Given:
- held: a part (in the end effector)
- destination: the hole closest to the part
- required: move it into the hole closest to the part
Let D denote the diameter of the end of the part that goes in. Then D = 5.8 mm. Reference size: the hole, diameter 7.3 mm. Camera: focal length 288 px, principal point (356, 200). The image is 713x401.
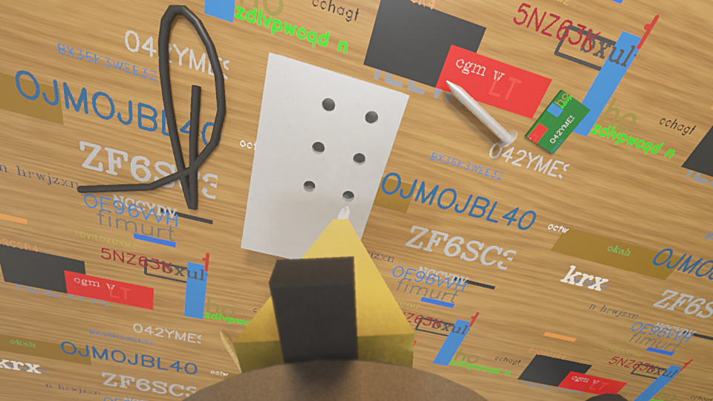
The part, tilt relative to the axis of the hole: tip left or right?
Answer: right
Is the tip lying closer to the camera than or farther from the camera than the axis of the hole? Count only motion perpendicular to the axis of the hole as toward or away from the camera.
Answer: farther
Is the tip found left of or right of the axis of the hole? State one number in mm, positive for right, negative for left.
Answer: 0
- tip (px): (347, 206)
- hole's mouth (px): (348, 196)
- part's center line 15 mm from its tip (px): (343, 217)
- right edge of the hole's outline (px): (354, 196)
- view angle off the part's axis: 25°
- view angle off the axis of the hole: 23°
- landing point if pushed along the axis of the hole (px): (347, 205)
